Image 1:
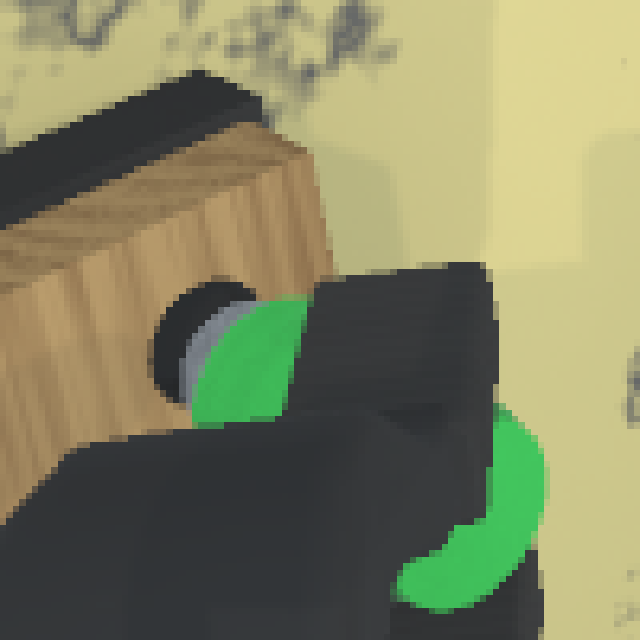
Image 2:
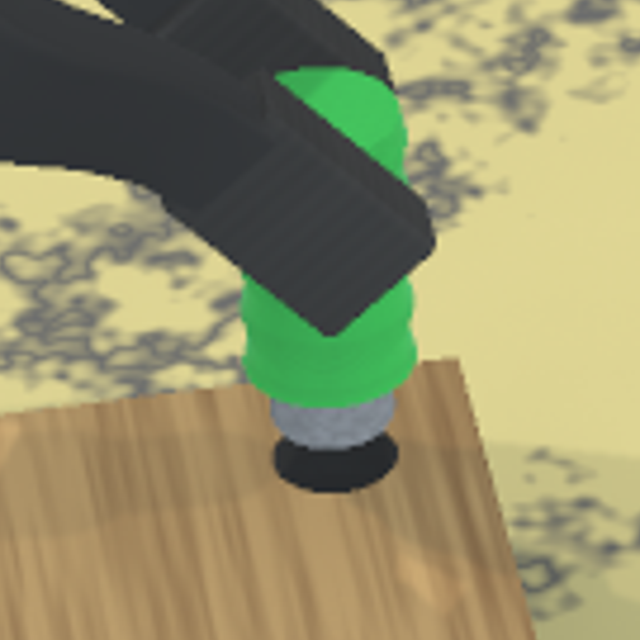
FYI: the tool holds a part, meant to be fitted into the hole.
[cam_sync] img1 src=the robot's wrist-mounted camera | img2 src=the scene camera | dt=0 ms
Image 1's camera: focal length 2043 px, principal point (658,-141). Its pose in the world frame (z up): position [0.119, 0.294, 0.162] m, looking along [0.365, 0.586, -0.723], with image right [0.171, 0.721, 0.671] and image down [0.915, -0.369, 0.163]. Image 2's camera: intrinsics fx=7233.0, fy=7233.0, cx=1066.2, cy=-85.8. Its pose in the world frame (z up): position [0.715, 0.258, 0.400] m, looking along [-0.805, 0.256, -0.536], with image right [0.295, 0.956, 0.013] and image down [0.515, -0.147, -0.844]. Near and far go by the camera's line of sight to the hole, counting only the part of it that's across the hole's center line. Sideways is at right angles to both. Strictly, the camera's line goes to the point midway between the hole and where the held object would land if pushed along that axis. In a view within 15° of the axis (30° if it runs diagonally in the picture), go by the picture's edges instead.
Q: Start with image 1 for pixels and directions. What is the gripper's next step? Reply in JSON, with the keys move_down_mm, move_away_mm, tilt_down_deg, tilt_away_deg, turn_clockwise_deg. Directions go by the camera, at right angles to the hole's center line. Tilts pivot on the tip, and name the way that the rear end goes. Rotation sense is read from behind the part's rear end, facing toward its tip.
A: {"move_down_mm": 0.0, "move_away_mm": 0.0, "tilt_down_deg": 0, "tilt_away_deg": 0, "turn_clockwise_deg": 0}
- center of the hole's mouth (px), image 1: (208,343)
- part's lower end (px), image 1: (237,362)
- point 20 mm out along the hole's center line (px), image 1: (343,431)
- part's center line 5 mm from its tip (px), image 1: (270,383)
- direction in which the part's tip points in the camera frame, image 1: [-0.67, -0.16, 0.72]
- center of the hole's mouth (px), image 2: (335,455)
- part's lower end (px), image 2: (332,413)
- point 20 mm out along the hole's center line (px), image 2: (325,268)
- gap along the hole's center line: 4.6 mm
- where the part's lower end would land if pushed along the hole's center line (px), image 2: (335,455)
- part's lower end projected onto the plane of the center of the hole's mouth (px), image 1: (208,343)
